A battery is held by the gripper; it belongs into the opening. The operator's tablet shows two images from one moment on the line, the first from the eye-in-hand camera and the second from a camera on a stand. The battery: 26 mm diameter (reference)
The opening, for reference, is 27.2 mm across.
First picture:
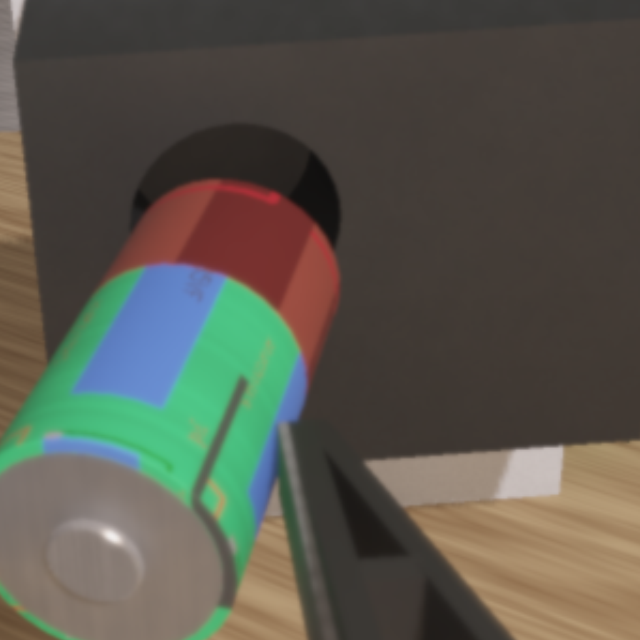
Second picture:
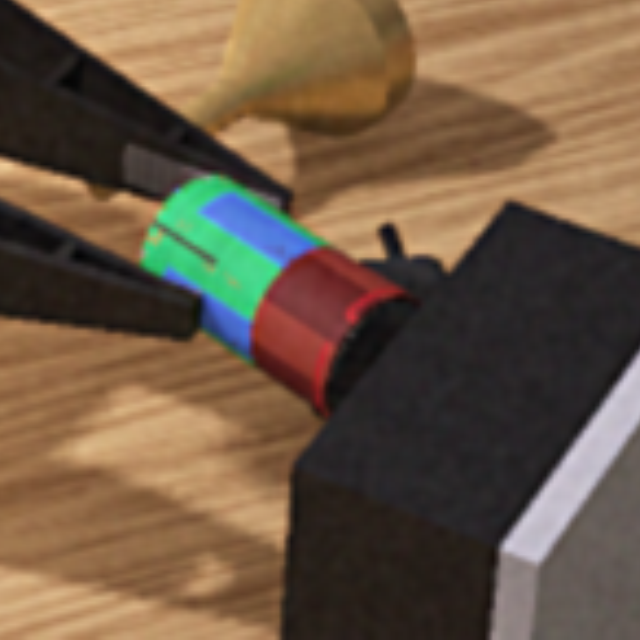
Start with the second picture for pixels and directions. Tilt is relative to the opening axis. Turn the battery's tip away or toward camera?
away
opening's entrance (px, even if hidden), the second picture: (434, 383)

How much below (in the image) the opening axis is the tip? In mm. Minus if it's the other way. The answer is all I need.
0

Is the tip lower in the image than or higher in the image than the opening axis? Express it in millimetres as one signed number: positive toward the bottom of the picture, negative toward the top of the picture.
0
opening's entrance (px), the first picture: (235, 223)
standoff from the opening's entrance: 11 mm

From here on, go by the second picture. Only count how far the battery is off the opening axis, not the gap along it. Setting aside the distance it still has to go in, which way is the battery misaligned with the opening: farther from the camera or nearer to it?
Farther
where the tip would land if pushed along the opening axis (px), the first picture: (225, 233)
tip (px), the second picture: (379, 362)
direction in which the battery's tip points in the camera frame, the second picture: [0.66, 0.31, -0.68]
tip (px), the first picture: (233, 274)
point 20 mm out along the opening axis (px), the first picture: (251, 296)
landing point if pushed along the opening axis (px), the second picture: (437, 385)

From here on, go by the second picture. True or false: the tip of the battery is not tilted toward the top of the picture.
True

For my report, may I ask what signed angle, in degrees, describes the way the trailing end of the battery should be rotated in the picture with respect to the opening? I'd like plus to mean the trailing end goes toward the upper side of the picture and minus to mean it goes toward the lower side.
-10°

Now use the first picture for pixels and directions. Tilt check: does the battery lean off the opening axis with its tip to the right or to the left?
right

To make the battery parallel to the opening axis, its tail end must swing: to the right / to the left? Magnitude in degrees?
20 deg right
